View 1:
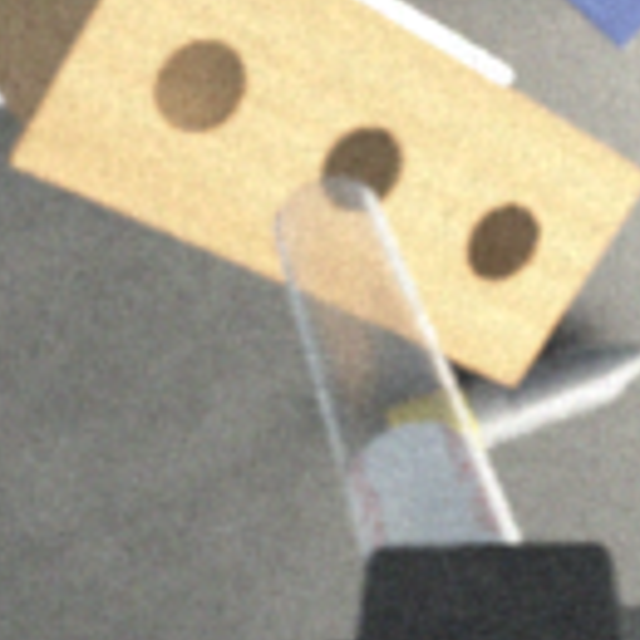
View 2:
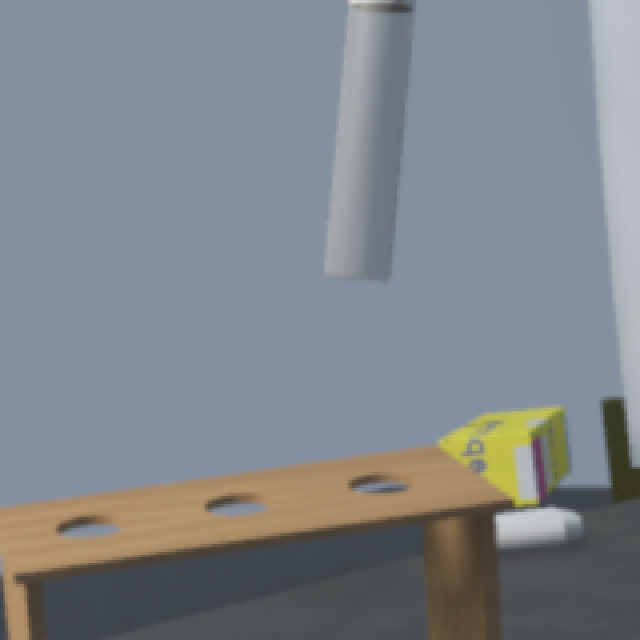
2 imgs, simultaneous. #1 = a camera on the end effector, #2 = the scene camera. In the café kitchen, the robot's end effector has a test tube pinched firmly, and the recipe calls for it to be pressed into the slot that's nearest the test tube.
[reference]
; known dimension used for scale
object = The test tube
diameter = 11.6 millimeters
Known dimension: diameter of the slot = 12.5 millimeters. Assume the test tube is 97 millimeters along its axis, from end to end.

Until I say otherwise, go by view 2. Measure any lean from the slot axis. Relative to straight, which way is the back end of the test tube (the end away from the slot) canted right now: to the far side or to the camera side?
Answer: Far side
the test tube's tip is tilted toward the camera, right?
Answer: yes
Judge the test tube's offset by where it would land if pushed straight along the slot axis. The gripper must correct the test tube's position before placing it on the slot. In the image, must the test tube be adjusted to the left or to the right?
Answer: To the right
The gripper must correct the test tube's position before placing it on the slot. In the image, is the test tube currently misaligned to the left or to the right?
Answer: To the left
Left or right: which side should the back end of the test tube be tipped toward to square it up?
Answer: Left
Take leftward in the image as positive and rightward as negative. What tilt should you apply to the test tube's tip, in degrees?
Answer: -9°
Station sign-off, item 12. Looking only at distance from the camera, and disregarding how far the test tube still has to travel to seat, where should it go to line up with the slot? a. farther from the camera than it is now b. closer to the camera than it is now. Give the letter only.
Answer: b
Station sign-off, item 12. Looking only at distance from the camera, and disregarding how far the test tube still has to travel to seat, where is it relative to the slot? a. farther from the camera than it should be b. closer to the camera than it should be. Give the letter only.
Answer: a
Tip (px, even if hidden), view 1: (326, 222)
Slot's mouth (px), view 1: (200, 86)
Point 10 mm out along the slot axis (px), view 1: (230, 111)
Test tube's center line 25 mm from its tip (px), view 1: (367, 338)
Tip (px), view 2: (357, 279)
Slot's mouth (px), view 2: (382, 483)
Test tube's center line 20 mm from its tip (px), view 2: (367, 167)
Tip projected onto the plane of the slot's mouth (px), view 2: (369, 480)
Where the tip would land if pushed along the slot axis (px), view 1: (201, 110)
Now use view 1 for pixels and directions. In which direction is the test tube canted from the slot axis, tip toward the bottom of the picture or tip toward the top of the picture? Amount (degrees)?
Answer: 1° up
